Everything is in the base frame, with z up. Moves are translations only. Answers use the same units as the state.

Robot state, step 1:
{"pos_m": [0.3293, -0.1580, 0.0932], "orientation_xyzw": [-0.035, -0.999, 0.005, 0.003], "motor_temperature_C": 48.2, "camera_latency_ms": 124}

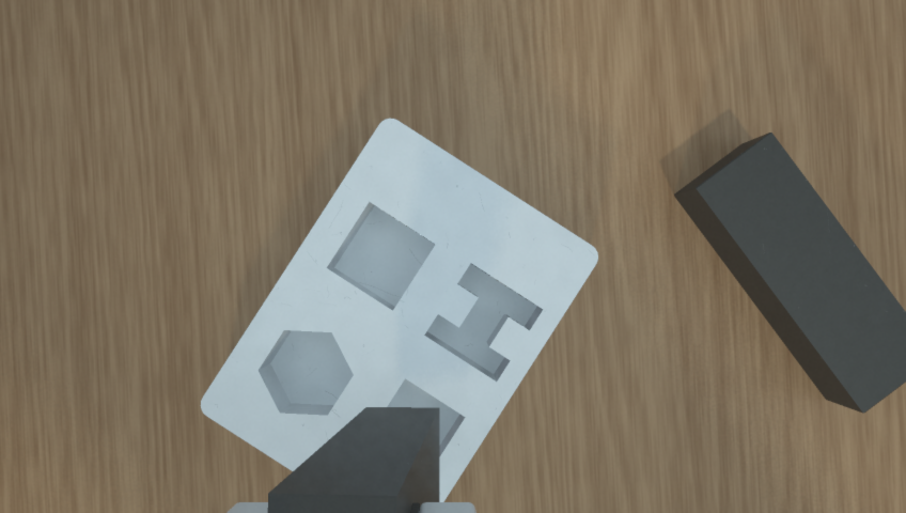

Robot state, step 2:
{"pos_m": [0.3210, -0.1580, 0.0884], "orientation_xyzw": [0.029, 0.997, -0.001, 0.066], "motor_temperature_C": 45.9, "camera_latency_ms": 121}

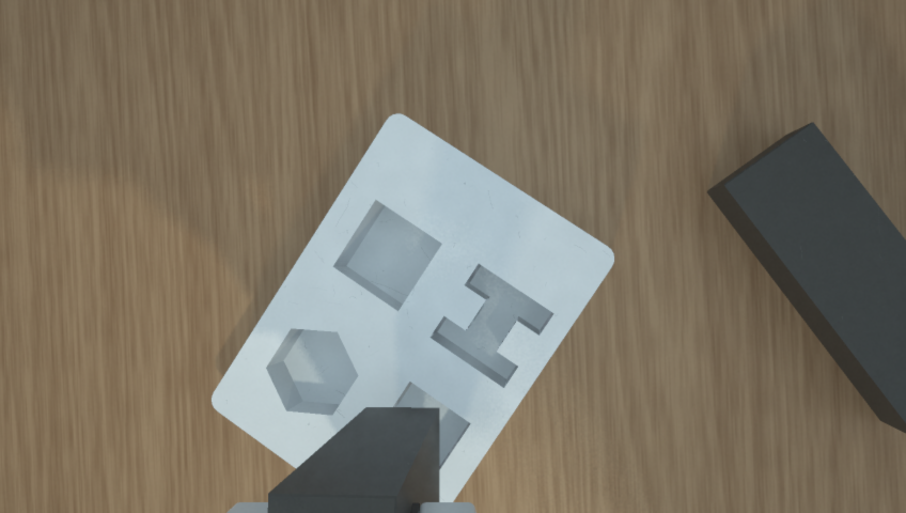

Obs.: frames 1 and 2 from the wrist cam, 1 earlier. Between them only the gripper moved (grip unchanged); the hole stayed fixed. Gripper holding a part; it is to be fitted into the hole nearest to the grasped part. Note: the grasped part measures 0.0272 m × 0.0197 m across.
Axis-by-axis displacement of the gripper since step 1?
[-0.0083, 0.0000, -0.0048]
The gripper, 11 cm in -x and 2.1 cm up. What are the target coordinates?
[0.2110, -0.1580, 0.1094]
